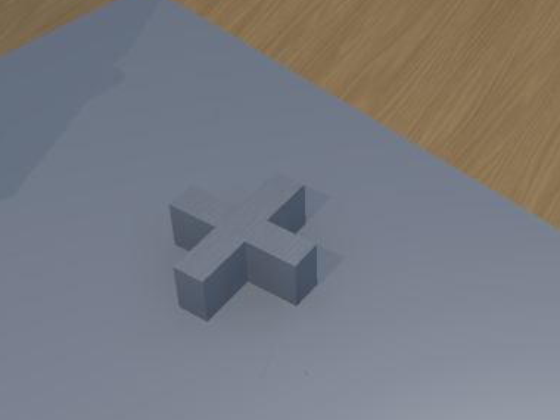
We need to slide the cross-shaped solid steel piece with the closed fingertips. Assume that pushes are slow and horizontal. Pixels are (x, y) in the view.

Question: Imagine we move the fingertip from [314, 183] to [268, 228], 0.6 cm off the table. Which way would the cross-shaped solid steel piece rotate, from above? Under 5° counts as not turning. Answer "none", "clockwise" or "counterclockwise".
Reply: none
